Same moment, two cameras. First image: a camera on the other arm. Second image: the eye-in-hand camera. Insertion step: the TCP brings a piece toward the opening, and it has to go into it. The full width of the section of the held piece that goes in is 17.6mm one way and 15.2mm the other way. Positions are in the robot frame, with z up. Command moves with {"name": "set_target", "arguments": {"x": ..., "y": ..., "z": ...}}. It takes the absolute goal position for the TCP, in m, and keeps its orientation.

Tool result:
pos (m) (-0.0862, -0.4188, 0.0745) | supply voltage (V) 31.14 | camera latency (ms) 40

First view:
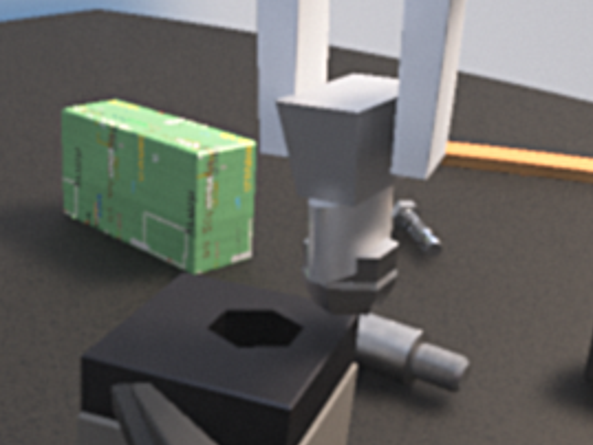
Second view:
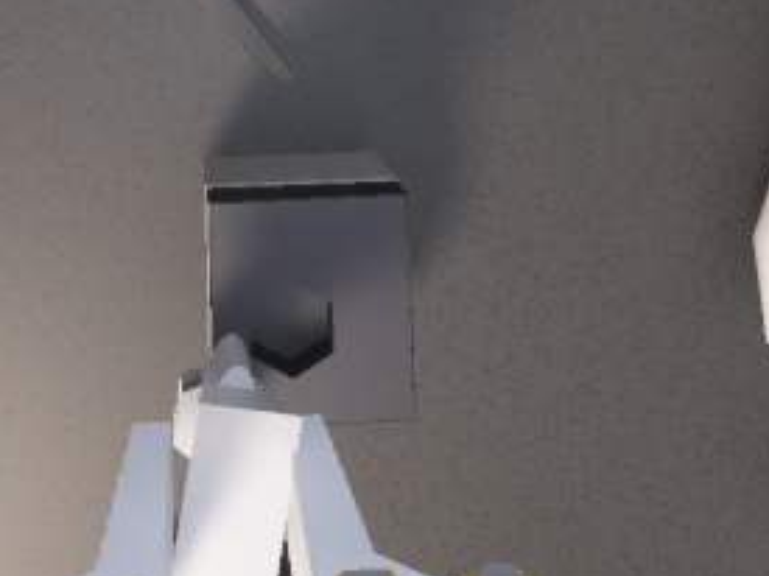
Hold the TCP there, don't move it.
{"name": "set_target", "arguments": {"x": -0.0862, "y": -0.4188, "z": 0.0745}}
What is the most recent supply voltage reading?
31.14 V
